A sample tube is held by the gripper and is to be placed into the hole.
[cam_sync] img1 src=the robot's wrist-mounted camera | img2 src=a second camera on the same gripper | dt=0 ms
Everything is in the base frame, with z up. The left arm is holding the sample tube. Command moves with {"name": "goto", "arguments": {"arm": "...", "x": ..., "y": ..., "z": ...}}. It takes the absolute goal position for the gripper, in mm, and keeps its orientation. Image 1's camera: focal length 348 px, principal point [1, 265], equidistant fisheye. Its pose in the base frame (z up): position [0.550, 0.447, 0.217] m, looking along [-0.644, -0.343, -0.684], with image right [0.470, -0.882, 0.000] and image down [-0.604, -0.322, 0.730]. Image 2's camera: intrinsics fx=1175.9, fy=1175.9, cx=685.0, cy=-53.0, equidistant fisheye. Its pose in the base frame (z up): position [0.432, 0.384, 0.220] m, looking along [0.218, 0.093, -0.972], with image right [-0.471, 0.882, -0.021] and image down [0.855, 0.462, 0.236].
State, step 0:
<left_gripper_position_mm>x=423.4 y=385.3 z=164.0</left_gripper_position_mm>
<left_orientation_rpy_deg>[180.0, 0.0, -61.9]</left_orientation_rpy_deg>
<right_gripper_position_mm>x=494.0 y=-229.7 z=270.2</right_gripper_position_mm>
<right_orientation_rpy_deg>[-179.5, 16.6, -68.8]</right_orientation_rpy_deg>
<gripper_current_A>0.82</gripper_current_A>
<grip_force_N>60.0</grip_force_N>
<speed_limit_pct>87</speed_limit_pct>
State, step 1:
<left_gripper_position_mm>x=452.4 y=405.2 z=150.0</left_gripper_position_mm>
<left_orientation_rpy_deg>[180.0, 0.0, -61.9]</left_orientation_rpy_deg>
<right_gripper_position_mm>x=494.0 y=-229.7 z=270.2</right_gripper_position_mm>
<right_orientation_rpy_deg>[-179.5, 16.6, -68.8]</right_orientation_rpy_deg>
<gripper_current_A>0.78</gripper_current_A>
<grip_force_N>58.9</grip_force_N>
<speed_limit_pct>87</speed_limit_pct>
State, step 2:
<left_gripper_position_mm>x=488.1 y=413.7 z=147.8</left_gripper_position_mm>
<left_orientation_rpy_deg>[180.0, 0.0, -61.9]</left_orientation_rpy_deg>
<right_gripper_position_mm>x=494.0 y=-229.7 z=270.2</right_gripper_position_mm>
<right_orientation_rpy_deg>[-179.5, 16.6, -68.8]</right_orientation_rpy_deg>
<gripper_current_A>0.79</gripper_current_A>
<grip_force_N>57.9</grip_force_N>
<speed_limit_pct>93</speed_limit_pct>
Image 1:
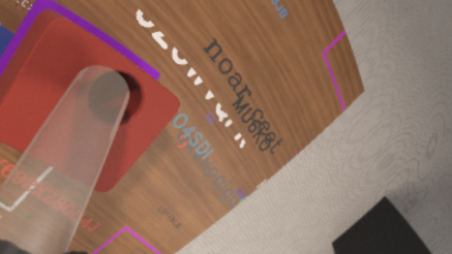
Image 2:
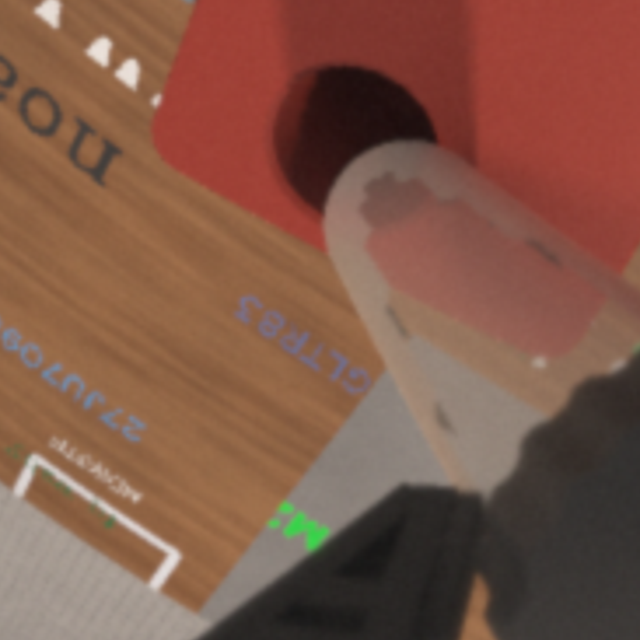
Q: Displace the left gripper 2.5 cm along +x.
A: {"name": "goto", "arguments": {"arm": "left", "x": 513.1, "y": 413.7, "z": 147.8}}
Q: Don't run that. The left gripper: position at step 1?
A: x=452.4 y=405.2 z=150.0
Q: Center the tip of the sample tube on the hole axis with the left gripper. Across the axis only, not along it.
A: {"name": "goto", "arguments": {"arm": "left", "x": 487.0, "y": 400.2, "z": 147.8}}
